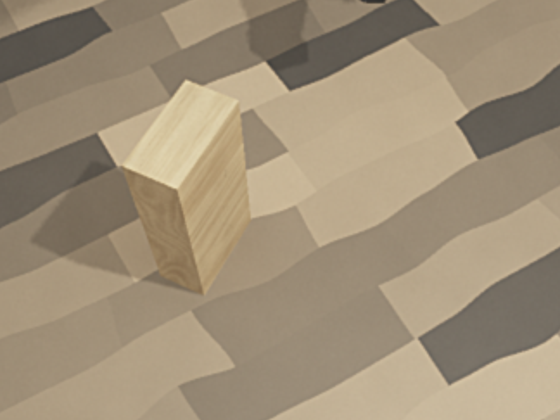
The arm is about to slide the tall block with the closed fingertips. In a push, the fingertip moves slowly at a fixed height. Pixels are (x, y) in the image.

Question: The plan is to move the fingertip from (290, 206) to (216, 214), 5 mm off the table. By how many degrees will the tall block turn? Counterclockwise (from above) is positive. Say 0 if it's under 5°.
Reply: 27

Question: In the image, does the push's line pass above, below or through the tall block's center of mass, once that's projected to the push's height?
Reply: Above it

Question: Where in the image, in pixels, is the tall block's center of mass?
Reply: (195, 196)

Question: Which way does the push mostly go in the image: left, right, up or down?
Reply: left
